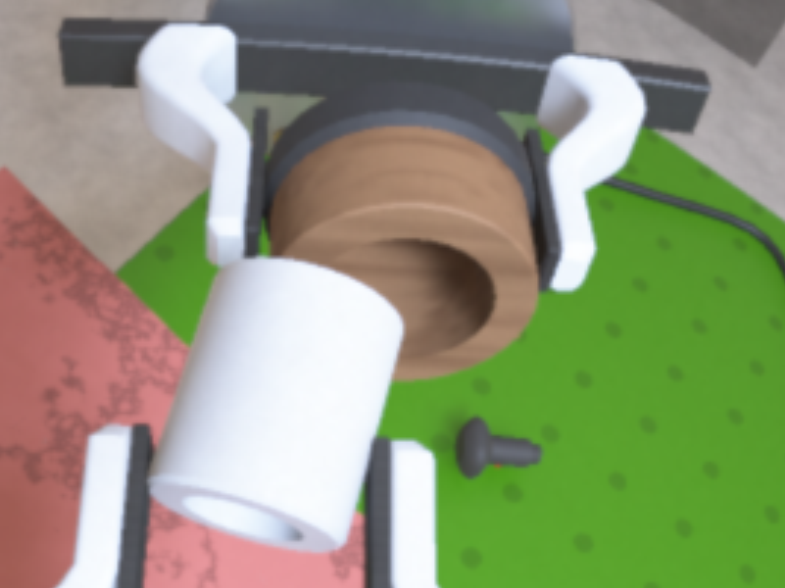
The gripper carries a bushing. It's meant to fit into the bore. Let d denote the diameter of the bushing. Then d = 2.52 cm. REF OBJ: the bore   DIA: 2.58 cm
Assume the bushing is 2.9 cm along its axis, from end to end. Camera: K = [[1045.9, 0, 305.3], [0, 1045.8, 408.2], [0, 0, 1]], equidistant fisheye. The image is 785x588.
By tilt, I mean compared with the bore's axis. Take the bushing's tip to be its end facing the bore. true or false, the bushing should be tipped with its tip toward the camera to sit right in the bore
false

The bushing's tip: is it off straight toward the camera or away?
Toward, by 14.6°.

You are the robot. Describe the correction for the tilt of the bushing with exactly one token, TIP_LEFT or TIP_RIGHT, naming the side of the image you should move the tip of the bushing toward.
TIP_LEFT

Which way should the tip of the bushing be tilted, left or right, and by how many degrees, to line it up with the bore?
Left, 15.2 degrees

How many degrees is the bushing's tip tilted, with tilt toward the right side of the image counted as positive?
15.2°

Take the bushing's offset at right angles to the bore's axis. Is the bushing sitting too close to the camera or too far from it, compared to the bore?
Too close

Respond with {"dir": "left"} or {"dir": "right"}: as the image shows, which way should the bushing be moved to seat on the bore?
{"dir": "right"}

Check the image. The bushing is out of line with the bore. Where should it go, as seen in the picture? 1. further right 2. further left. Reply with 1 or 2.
1
